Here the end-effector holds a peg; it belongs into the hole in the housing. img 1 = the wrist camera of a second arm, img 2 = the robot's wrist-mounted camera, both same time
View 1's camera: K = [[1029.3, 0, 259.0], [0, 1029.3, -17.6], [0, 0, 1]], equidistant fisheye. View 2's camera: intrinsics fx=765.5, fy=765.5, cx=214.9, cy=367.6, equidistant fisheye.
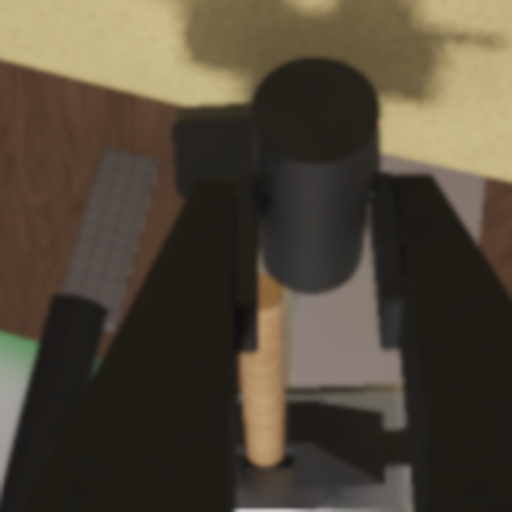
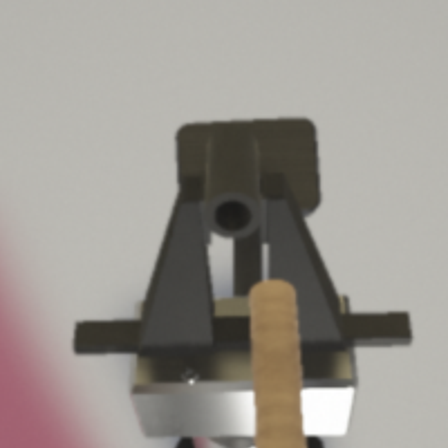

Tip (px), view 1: (259, 291)
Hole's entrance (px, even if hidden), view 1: (311, 247)
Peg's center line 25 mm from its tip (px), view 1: (262, 364)
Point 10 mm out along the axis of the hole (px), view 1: (310, 278)
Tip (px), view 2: (272, 292)
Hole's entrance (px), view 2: (232, 216)
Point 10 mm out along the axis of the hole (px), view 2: (232, 241)
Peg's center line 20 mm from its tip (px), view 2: (277, 385)
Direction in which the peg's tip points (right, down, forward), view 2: [0.00, -0.85, 0.53]
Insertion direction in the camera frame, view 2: [0.02, -0.72, 0.69]
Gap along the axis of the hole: 43.8 mm
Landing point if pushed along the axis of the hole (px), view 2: (265, 168)
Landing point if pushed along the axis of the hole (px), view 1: (251, 164)
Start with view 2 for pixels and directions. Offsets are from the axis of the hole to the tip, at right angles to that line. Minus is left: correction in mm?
-7.9 mm
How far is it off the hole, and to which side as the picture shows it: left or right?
7.9 mm to the right
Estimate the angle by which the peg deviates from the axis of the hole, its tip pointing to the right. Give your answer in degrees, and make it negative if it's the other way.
-1
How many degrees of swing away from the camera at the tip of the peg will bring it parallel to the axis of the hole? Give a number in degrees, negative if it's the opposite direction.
12
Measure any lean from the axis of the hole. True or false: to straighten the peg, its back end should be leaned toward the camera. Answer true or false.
true
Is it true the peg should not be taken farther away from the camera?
No
